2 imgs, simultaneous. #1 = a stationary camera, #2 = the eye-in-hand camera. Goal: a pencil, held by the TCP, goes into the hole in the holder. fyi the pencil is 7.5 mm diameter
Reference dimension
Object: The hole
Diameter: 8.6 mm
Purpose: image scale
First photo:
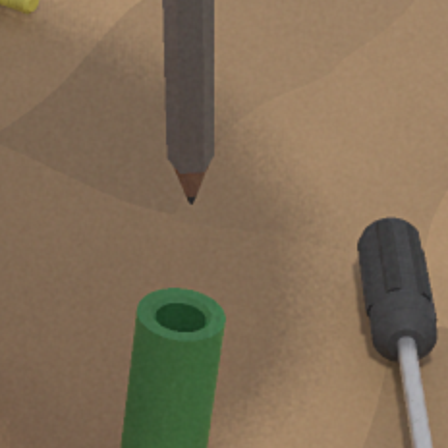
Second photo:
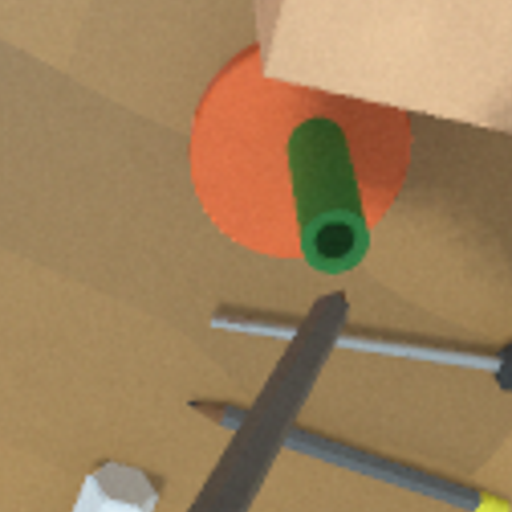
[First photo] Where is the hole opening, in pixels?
(181, 313)

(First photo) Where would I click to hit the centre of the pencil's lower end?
(191, 202)

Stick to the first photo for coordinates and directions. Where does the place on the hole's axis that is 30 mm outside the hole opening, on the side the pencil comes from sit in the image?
(201, 160)

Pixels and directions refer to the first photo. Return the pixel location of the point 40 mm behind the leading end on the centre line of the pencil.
(188, 28)

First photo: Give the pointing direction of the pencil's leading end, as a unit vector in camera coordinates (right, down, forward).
[0.03, 0.71, 0.70]

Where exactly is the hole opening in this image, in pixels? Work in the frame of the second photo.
(335, 242)

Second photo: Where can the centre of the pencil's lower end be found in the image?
(342, 291)

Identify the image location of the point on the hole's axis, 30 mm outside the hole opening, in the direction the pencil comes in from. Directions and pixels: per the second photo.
(349, 314)

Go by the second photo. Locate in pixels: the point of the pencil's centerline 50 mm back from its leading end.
(286, 390)

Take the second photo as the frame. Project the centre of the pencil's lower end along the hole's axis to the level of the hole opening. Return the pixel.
(332, 238)

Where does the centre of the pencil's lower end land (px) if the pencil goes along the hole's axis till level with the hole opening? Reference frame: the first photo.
(176, 316)

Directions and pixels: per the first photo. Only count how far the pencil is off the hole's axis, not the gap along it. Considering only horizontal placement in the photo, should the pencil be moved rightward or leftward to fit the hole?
It should be moved rightward.

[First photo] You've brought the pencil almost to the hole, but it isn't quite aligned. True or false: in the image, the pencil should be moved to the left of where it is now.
False

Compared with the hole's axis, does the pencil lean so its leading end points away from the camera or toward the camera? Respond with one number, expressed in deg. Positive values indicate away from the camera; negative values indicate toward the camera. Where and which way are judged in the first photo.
19.1

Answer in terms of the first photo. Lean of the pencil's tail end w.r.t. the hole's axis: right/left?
left

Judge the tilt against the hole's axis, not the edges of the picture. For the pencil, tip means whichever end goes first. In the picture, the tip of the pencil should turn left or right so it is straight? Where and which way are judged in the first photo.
left

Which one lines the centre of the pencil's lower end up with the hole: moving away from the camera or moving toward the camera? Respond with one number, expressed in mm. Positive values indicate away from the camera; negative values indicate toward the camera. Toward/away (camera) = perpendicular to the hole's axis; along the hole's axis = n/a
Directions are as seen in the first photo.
1.0

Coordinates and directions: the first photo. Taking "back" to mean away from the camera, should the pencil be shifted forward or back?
back

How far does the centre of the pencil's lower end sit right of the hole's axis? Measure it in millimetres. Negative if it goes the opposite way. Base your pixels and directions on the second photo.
-0.5
